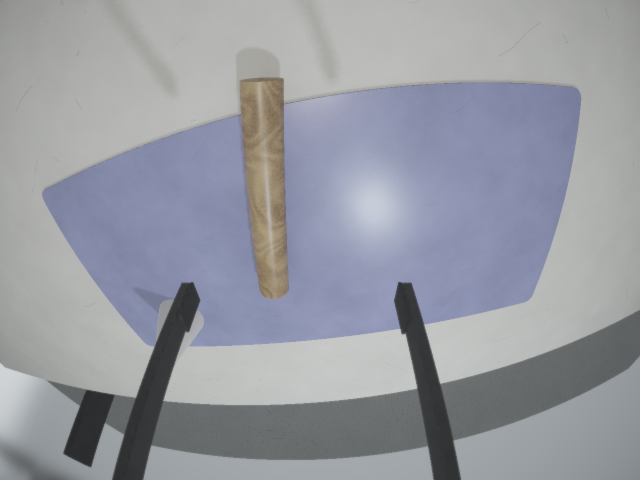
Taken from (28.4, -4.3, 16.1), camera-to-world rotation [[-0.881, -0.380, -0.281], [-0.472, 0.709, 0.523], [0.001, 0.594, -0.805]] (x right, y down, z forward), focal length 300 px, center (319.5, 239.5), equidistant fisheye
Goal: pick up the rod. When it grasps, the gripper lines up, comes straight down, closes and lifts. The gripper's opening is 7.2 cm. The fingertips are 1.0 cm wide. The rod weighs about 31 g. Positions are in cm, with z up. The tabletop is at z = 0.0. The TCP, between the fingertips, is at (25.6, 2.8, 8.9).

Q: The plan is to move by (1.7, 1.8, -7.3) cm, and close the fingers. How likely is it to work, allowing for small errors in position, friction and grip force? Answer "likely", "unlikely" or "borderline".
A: borderline

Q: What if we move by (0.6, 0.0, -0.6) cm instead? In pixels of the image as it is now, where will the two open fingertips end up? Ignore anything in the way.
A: (186, 273) and (378, 273)

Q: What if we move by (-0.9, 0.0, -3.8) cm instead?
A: (239, 238) and (394, 237)

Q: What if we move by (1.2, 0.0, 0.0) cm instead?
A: (167, 278) and (367, 280)

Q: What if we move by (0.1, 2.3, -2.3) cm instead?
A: (199, 285) and (353, 286)

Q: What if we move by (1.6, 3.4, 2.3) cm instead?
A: (134, 365) and (311, 382)

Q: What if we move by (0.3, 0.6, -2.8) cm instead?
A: (206, 251) and (369, 250)

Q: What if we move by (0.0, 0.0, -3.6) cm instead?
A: (221, 234) and (380, 232)

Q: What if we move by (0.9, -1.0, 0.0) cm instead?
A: (179, 263) and (393, 262)
